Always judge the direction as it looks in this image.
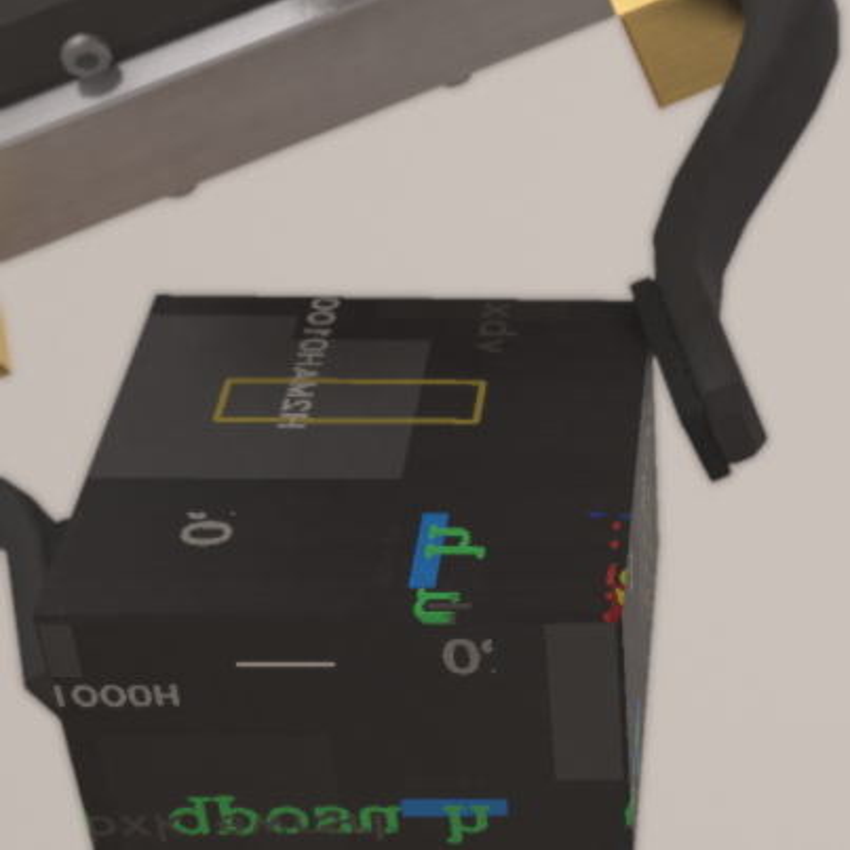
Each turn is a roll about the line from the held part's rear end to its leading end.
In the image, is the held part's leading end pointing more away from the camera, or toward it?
Toward
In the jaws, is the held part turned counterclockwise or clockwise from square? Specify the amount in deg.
18.9° clockwise
